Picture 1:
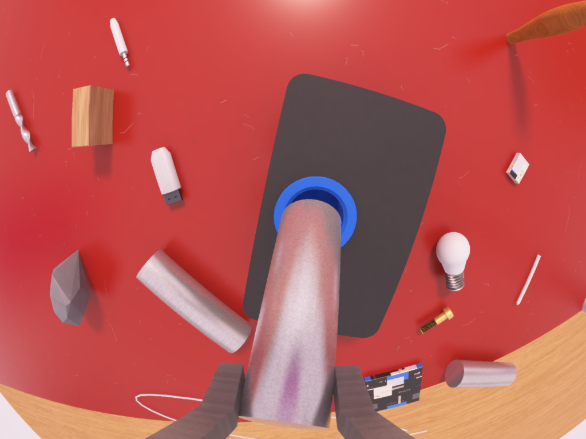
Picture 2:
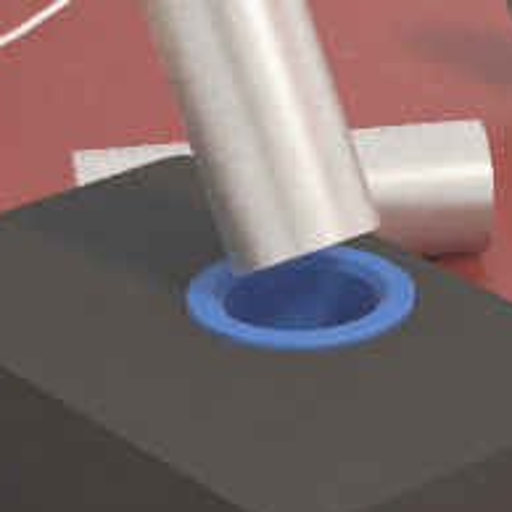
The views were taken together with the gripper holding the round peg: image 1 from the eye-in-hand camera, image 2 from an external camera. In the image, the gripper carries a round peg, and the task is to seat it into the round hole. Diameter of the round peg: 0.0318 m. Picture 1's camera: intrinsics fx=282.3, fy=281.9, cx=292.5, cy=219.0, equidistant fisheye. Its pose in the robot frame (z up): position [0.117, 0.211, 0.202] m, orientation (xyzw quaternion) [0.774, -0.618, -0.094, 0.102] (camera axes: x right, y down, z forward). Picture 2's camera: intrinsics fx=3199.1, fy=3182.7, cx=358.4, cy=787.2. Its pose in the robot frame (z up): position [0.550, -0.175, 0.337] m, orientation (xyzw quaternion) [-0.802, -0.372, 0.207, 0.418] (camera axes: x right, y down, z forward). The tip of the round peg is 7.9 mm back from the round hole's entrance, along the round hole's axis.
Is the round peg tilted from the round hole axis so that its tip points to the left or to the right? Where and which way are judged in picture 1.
Right

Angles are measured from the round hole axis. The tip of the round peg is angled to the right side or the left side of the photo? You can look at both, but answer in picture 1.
It is angled to the right side.

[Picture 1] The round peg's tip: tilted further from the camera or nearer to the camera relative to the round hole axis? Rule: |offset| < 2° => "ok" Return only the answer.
Nearer

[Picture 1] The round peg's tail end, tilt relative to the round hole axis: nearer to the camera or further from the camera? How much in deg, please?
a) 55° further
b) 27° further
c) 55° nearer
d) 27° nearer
b

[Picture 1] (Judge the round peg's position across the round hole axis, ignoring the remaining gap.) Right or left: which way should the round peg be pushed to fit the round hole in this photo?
It should be pushed to the right.
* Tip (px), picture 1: [311, 222]
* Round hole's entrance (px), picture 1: [315, 218]
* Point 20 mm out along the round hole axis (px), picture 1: [318, 229]
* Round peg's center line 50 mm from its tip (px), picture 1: [300, 306]
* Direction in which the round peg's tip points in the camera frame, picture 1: [0.13, -0.70, 0.71]
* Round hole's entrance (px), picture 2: [300, 291]
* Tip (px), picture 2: [308, 251]
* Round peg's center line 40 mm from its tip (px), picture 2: [243, 62]
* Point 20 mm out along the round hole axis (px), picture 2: [297, 201]
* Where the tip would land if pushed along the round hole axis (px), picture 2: [309, 286]
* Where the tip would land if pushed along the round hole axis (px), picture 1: [310, 218]
